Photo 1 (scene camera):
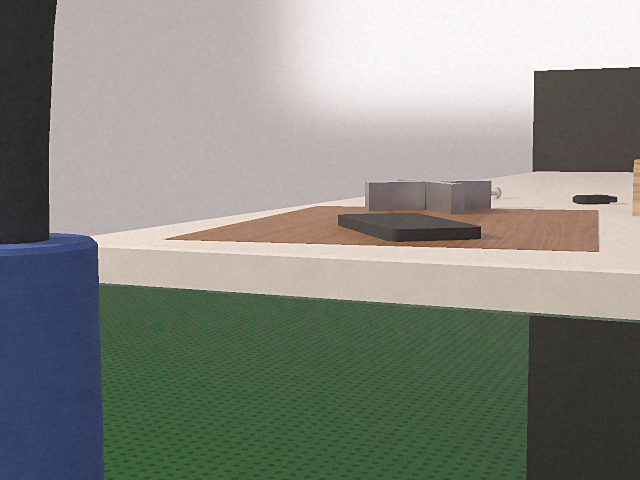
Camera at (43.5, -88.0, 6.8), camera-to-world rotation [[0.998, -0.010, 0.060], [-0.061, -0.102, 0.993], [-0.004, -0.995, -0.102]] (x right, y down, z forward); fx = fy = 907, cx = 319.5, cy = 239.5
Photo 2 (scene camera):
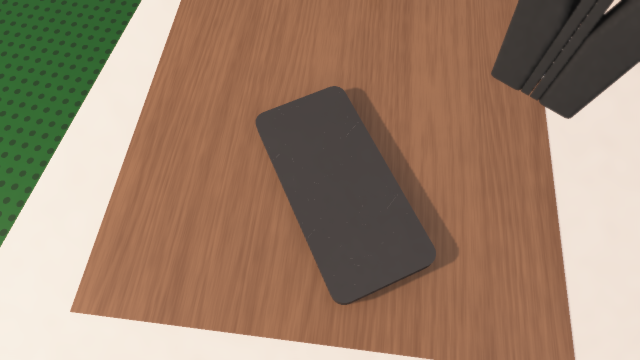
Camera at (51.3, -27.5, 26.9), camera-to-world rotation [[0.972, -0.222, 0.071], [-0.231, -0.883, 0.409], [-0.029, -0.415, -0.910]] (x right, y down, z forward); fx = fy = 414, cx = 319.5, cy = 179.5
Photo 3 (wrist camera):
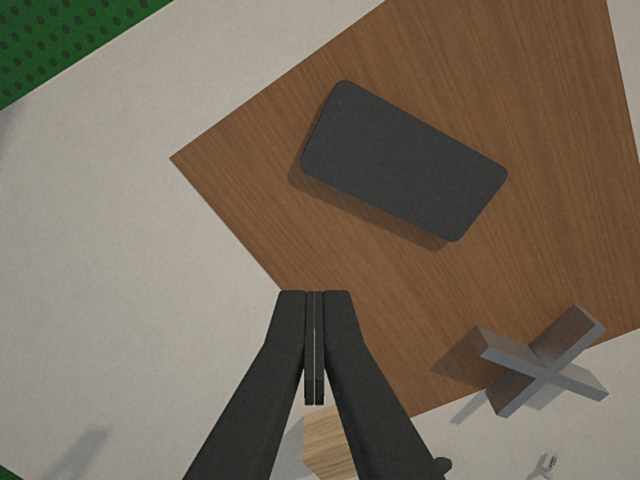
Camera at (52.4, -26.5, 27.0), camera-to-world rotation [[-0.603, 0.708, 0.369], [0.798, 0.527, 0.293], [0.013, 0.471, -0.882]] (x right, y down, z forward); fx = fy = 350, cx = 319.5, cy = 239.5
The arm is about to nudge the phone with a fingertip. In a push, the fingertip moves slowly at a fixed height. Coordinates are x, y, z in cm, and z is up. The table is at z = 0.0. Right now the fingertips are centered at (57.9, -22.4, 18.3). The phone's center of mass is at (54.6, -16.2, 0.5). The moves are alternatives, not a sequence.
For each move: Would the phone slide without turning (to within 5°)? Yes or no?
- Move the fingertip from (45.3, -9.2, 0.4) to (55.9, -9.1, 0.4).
No
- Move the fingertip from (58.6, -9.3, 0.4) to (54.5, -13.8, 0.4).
No
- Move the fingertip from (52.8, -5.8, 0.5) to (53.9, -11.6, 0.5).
Yes
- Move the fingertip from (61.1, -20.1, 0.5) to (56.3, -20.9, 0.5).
No
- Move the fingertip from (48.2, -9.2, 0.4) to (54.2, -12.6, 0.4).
No
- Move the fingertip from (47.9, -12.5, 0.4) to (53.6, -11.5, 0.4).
No
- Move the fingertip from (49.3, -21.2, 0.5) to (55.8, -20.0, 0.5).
No
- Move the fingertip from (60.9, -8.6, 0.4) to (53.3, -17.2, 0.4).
No
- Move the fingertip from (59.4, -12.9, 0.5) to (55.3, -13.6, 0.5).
No
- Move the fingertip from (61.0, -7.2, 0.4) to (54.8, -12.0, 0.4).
No
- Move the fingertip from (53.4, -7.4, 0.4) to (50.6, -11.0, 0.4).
No
